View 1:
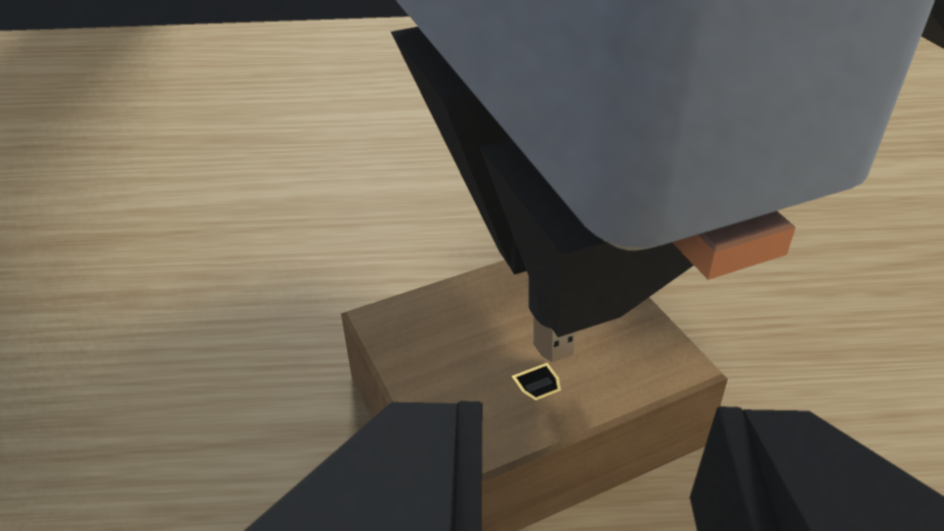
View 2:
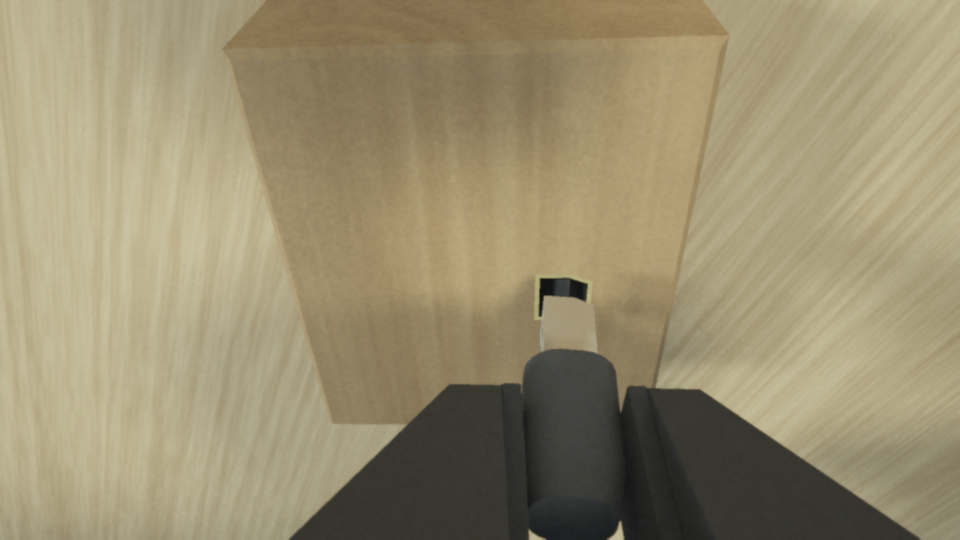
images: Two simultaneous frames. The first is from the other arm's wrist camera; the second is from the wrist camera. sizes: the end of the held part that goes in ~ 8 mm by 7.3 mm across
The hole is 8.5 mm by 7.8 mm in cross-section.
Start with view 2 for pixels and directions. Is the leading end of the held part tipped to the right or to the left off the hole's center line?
right
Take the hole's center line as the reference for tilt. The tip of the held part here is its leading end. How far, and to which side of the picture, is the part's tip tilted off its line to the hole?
3.1° to the right
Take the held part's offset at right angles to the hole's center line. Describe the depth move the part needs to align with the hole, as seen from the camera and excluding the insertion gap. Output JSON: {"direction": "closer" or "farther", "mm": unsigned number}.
{"direction": "farther", "mm": 4}
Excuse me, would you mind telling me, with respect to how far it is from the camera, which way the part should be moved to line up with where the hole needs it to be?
Farther from the camera
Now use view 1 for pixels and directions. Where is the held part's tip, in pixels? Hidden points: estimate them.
(555, 349)
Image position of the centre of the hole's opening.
(538, 382)
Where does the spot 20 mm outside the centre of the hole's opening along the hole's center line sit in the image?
(542, 322)
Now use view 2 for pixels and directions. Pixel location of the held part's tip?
(566, 316)
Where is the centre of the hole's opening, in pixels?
(562, 297)
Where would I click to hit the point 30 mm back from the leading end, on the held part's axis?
(572, 496)
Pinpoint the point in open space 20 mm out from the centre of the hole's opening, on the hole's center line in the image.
(573, 391)
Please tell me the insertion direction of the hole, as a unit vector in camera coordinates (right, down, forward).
[0.04, -0.64, 0.77]
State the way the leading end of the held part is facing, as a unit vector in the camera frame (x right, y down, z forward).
[0.09, -0.63, 0.77]
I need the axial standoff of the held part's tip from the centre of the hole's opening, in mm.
9 mm
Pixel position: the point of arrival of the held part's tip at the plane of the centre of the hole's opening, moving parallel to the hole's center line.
(562, 277)
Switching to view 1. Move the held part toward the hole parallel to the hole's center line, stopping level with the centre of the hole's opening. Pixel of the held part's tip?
(553, 375)
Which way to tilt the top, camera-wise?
Toward the camera.
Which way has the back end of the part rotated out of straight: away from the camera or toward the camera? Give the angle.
Away from the camera, 2.7°
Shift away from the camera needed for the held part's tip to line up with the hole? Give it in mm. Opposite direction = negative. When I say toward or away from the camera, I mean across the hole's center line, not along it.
-2
